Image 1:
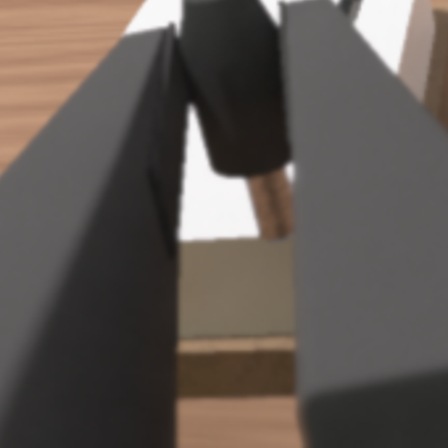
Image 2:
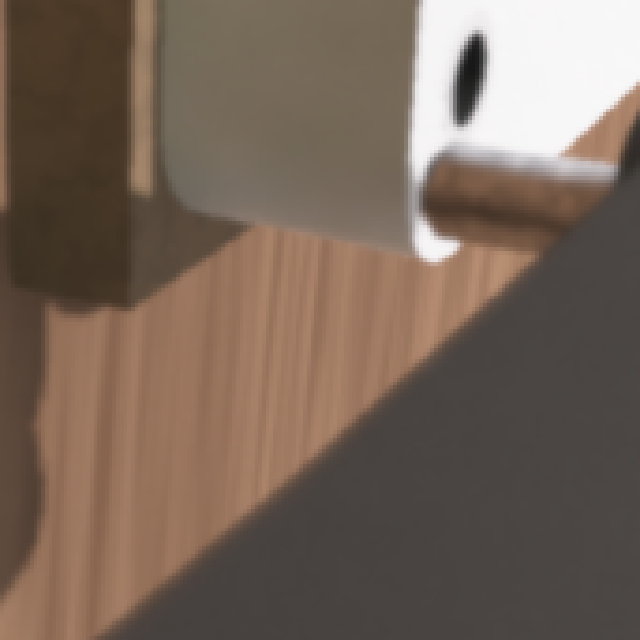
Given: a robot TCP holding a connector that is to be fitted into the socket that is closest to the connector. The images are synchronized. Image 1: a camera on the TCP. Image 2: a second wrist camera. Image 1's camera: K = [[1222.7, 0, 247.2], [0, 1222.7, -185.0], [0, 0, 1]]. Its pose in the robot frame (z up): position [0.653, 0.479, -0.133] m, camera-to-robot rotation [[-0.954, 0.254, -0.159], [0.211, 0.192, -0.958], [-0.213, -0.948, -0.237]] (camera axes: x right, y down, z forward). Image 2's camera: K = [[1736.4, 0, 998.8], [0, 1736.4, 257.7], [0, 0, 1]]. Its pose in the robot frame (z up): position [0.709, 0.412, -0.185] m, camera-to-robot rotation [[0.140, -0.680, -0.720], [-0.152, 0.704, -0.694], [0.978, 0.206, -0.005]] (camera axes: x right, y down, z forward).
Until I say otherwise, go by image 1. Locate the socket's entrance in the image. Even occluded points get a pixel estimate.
(286, 195)
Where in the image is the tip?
(281, 233)
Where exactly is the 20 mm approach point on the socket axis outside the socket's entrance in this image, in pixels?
(254, 58)
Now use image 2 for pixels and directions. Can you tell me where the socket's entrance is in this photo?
(468, 79)
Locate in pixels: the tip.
(431, 187)
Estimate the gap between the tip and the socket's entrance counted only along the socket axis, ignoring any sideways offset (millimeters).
3
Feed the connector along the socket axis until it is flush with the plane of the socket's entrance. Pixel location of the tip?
(381, 177)
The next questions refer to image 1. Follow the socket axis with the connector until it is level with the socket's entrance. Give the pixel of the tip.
(286, 253)
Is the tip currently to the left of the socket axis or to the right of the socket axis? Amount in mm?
2 mm left
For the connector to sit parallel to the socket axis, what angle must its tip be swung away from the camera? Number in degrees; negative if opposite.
3.0
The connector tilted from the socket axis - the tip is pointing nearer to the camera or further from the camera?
Nearer
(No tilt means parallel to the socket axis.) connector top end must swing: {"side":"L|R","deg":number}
{"side":"R","deg":1.7}
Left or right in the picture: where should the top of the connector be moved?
Right
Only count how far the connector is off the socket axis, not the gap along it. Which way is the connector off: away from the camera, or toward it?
toward
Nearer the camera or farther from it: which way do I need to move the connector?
Farther from it.
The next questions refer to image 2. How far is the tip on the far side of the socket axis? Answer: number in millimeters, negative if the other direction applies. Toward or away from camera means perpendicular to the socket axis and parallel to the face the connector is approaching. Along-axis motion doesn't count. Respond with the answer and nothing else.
-11
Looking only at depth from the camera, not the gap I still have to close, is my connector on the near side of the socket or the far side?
It's on the near side.
